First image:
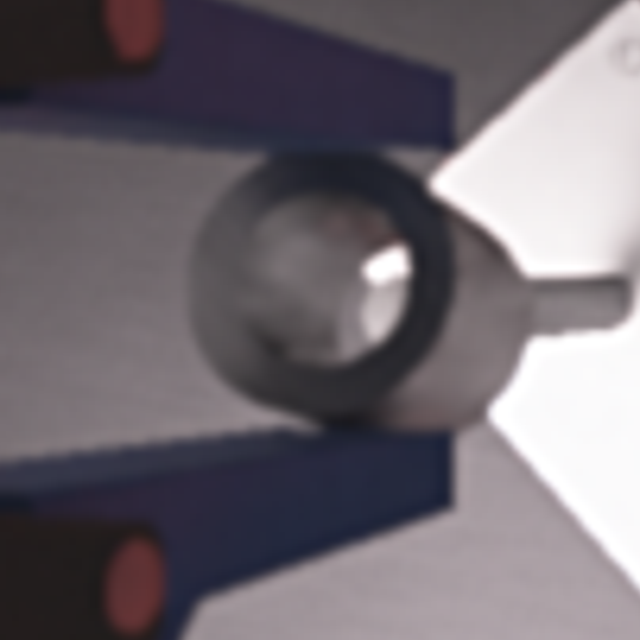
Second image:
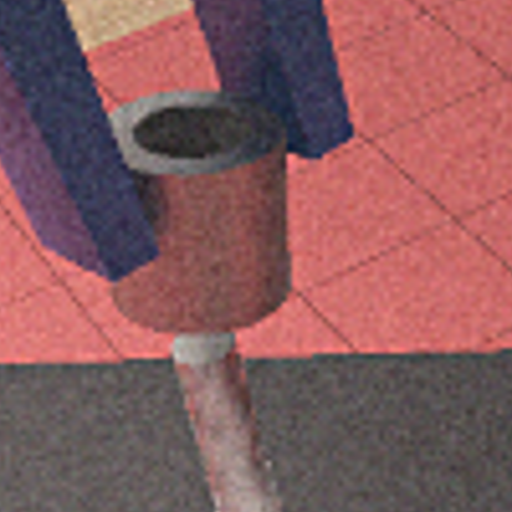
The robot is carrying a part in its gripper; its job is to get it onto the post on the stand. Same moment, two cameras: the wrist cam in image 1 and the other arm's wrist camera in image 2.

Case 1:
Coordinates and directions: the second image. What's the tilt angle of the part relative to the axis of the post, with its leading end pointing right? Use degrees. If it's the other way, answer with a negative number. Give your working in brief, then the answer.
Leading end at (202, 289)
10 mm back along its center line: (196, 206)
If it were straight, that would be at (181, 214)
The difference has a component of 16.5 px right
At about 9.88 px/mm, that's 16.5 / 9.88 = 1.7 mm
Its tail end leans asin(1.7 / 10) = 10° that way, so its leading end points left
Final answer: -10
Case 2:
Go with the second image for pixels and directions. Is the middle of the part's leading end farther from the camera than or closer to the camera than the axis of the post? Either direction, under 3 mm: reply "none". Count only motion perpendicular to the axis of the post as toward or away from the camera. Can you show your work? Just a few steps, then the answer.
The second image: leading end at (202, 289), post at (203, 343)
The first image: leading end at (415, 324), post at (407, 314)
Let g be the gap along the axis, d the offset away from the second image's camera, and s the offset to the right in the second image
s ≈ 1.4 mm
In the second image it looks 5.5 mm out along the axis: 0.78 g + 0.63 d = 5.5
In the first image it looks -0.5 mm out along the axis: 0.33 g + 0.82 d - 0.47 s = -0.5
Solving: g = 10.2 mm, d = -3.9 mm
Final answer: closer
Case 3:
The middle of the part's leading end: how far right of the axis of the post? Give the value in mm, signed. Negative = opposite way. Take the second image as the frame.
1.4
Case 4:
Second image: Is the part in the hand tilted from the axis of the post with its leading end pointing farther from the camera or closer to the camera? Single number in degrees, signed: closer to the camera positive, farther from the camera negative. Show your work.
If it were straight, the part would be seen about 53° from end-on
It's seen about 58° from end-on
Its tail end leans 58 - 53 = 5° farther from the camera, so its leading end points closer to the camera
Final answer: 5
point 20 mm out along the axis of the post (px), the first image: (311, 320)
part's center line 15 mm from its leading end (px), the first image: (341, 288)
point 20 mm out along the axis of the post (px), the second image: (163, 198)
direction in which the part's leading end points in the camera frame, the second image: [-0.02, 0.85, 0.52]
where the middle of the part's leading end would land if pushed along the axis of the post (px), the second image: (221, 362)
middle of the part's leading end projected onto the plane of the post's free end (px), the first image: (458, 321)
